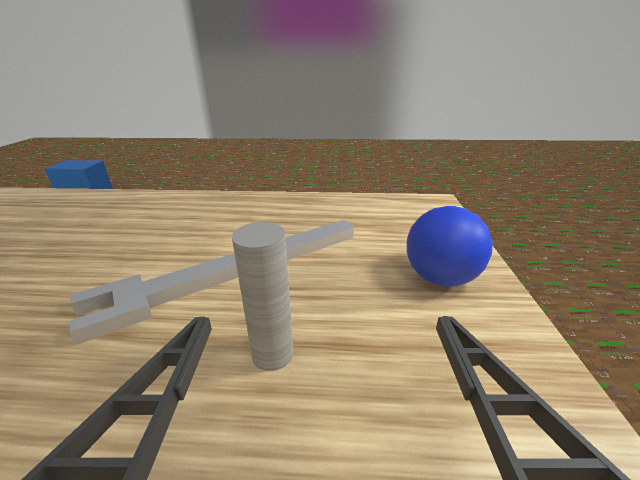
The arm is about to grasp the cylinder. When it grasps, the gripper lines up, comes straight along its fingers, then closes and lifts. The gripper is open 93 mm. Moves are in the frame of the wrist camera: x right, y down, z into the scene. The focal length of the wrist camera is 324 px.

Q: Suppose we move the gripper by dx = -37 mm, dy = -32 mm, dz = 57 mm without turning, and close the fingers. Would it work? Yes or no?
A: Yes

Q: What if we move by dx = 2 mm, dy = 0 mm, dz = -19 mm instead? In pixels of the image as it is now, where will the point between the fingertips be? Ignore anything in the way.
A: (328, 336)

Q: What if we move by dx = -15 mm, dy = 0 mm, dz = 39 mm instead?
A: (294, 303)

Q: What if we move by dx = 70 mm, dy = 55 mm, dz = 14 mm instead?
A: (477, 435)

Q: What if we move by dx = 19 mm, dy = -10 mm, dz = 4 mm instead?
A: (367, 297)

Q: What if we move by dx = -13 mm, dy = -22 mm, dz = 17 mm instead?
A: (295, 266)

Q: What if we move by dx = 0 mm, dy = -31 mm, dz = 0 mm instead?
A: (323, 248)

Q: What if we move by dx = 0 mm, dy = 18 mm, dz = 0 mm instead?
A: (323, 367)

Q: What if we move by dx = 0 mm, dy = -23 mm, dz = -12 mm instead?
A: (323, 269)
